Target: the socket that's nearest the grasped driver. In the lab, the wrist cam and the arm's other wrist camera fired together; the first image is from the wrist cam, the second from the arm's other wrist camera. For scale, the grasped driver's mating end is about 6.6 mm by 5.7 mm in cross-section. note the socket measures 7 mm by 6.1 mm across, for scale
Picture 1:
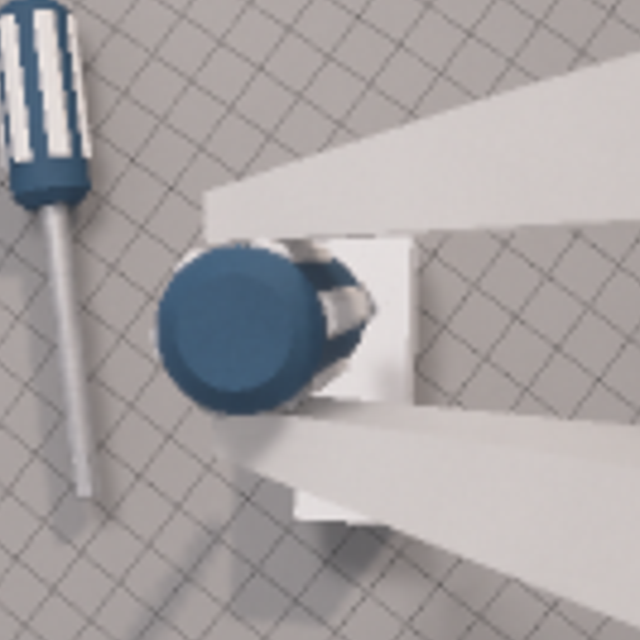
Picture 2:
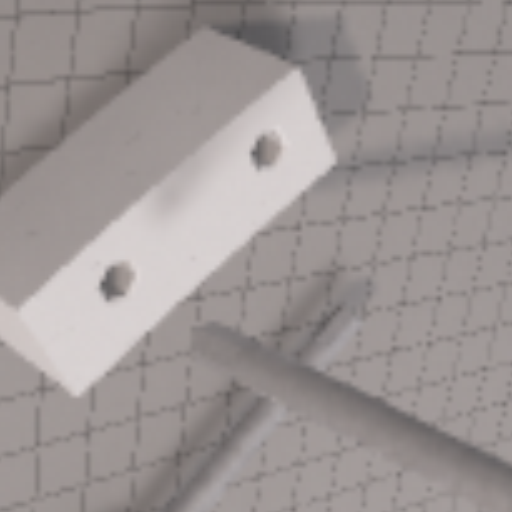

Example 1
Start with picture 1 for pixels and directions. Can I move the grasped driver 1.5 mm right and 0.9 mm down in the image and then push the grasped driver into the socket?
Not yet. That move goes the wrong way. Tilt the grasped driver's back end 6° up in the image, pivoting on its tip. Roll it 3° clockwise, as seen from its back end. Move the grasped driver 1.5 mm left and 0.9 mm down in the image. Then push it straight in.
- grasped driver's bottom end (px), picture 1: [355, 297]
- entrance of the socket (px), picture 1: [360, 310]
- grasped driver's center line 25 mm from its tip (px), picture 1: [339, 302]
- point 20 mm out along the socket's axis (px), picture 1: [350, 304]
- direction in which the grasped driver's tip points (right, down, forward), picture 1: [0.27, -0.09, 0.96]
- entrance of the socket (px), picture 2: [120, 281]
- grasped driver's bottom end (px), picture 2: [203, 340]
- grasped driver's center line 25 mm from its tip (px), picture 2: [325, 400]
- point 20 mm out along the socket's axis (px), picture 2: [194, 330]
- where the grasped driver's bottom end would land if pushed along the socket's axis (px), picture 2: [112, 279]
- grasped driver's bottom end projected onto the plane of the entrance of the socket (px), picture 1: [367, 305]
